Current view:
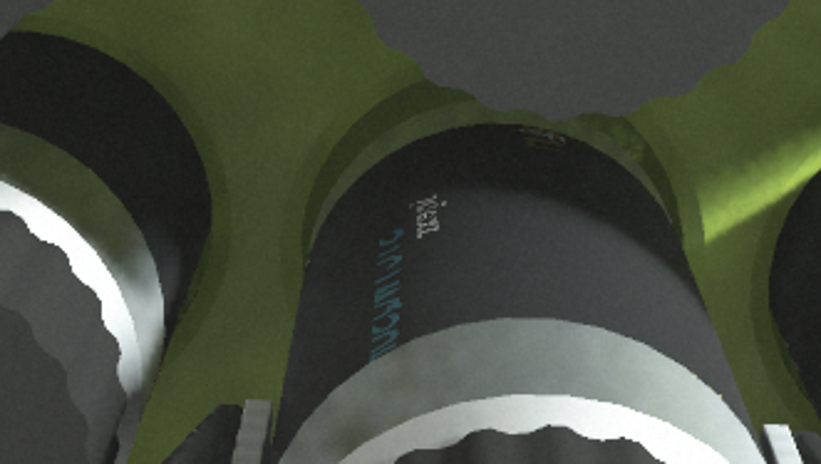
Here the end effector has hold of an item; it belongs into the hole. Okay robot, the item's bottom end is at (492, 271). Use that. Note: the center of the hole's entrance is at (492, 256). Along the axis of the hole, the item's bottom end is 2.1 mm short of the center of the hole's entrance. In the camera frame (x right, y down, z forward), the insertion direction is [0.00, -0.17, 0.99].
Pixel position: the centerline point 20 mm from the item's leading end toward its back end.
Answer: (501, 363)

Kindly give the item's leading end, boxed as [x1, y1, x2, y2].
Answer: [328, 113, 656, 425]

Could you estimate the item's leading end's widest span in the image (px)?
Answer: 328

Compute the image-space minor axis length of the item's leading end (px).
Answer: 310

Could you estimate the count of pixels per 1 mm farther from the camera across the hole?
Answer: 9.6

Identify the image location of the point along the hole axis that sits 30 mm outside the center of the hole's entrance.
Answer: (503, 402)

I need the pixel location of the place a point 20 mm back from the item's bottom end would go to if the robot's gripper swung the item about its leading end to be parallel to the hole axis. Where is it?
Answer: (499, 366)

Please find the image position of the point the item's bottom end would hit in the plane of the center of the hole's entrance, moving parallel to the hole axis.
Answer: (491, 263)

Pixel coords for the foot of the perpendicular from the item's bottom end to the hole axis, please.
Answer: (492, 264)

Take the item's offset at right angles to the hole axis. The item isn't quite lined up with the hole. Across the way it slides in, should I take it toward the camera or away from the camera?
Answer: toward

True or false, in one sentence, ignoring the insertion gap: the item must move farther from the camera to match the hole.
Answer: False, it must not move farther from the camera.

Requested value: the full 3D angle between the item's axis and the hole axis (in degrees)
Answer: 1
